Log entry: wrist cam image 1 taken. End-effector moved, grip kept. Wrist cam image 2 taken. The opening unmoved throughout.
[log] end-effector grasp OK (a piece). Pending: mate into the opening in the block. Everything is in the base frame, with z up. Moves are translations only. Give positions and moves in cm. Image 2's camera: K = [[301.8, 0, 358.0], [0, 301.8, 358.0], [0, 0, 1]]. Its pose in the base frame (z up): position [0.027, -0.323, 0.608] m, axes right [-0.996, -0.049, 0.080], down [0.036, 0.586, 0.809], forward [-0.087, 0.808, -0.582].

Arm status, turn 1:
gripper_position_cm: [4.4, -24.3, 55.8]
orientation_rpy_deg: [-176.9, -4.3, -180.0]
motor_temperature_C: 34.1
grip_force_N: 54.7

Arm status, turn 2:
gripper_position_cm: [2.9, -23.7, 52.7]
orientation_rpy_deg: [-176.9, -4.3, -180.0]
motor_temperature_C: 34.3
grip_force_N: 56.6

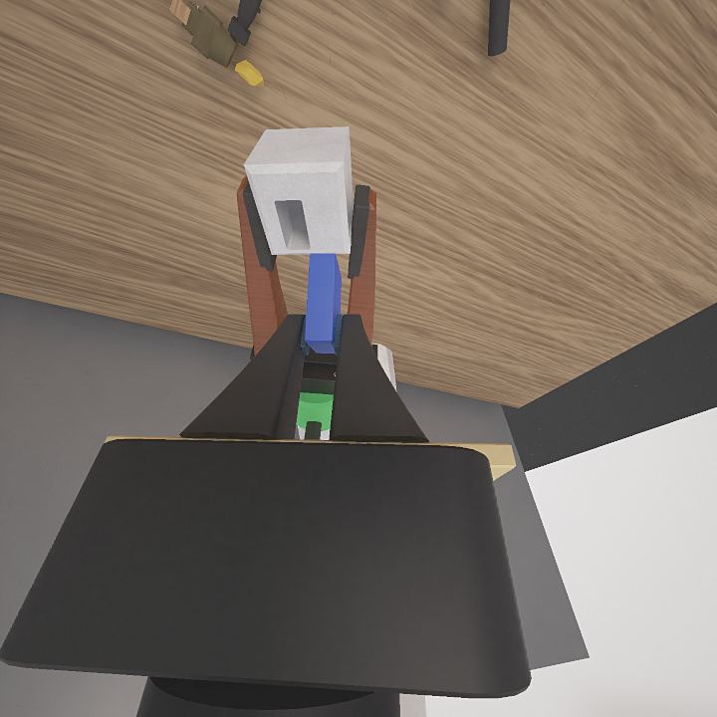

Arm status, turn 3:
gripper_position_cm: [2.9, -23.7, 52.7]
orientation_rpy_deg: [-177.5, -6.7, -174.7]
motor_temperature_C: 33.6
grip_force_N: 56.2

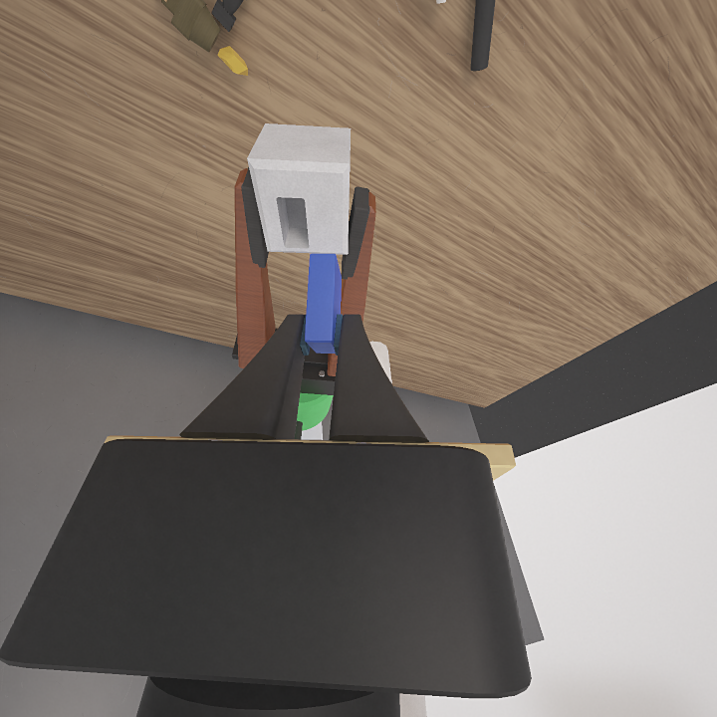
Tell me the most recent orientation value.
[-177.5, -6.7, -174.7]
